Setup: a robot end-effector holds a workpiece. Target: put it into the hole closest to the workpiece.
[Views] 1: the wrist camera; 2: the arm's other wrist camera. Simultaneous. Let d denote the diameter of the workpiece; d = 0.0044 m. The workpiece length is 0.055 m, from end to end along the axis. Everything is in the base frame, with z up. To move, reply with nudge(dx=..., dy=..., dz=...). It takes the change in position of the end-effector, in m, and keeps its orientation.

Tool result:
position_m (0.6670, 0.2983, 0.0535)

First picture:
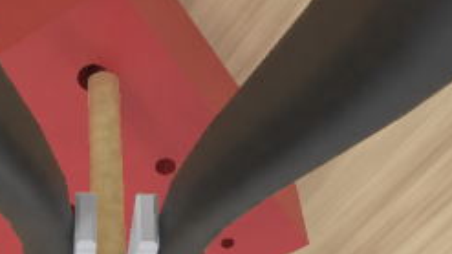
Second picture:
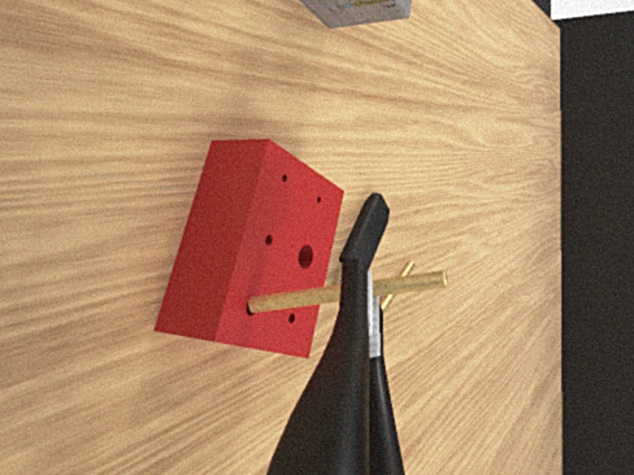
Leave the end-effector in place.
nudge(dx=0.0000, dy=0.0000, dz=0.0000)
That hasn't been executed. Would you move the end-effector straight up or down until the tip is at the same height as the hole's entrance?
nudge(dx=0.0000, dy=0.0000, dz=-0.0007)
